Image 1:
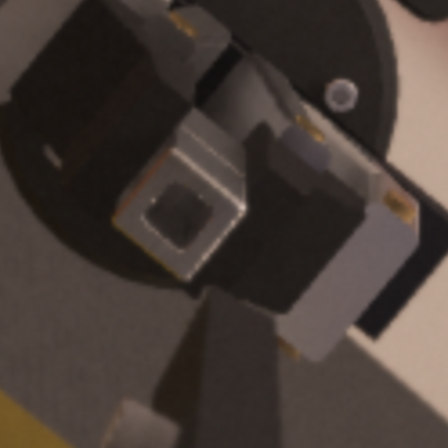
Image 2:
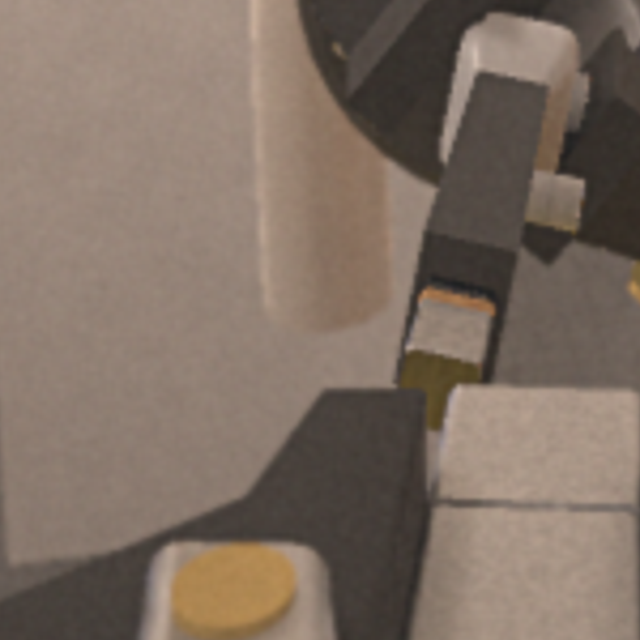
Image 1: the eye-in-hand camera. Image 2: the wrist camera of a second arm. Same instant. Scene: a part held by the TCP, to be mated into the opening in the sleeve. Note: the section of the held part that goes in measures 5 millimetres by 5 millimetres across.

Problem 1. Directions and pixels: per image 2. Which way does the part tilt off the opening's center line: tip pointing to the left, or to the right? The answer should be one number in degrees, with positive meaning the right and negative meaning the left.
-1.0
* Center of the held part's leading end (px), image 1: [218, 316]
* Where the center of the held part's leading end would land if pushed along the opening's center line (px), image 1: [220, 273]
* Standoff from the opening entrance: 12 mm
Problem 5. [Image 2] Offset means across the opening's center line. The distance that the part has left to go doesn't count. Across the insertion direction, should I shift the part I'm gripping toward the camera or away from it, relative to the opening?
I should shift it toward the camera.
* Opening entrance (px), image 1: [178, 215]
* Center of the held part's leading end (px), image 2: [436, 392]
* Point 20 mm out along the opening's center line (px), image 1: [167, 285]
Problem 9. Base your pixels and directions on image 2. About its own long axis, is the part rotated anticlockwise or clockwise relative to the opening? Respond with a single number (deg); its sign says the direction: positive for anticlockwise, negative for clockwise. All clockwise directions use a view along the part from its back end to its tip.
10.9
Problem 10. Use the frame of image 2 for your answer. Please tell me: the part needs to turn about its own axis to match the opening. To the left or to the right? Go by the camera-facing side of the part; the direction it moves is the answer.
Left
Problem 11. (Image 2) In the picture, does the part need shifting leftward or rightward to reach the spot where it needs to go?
It needs shifting rightward.
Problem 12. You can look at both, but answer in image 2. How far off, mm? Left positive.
7 mm
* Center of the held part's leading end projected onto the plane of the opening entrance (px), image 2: [410, 511]
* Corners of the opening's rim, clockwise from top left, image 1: [174, 177], [216, 212], [182, 253], [140, 219]
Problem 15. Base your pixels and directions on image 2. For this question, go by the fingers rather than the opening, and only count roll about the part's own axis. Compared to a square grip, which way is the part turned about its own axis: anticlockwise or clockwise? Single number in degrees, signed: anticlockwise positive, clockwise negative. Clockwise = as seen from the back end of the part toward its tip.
-27.3
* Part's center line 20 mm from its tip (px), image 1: [211, 409]
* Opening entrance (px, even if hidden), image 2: [545, 481]
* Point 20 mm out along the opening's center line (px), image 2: [560, 301]
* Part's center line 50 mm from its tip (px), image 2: [510, 100]
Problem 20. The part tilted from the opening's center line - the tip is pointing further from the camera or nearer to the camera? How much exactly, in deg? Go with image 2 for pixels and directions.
Further, 0.6°
